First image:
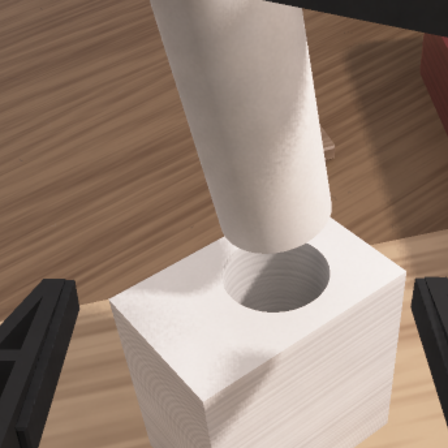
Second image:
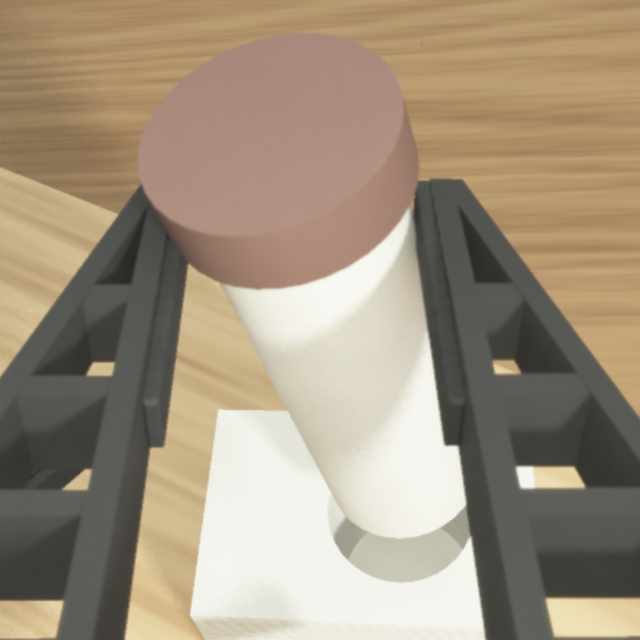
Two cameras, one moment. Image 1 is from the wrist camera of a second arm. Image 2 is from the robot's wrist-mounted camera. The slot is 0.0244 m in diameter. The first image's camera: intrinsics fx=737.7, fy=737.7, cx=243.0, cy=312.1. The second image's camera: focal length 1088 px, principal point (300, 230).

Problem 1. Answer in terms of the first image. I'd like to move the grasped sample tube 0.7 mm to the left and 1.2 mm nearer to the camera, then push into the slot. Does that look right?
Not yet. Swing the grasped sample tube's upper end 8 deg to the right and 3 deg further from the camera, pivoting on its tip. Then make that move, and slide it straight in.
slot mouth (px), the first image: (275, 273)
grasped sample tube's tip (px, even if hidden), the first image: (276, 216)
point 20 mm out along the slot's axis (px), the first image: (271, 202)
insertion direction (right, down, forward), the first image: [0.07, 0.68, 0.73]
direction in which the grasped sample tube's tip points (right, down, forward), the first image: [0.20, 0.63, 0.75]
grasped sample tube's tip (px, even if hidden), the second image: (404, 467)
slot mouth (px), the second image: (400, 509)
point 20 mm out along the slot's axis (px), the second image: (394, 457)
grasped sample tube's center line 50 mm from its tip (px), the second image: (328, 279)
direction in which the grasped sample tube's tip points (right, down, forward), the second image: [0.25, 0.62, 0.74]
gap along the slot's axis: 15.4 mm
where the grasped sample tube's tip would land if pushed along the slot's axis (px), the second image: (407, 507)
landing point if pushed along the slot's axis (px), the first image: (278, 269)

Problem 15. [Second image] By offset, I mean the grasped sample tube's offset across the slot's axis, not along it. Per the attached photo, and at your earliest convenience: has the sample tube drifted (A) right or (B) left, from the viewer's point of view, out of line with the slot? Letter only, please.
A
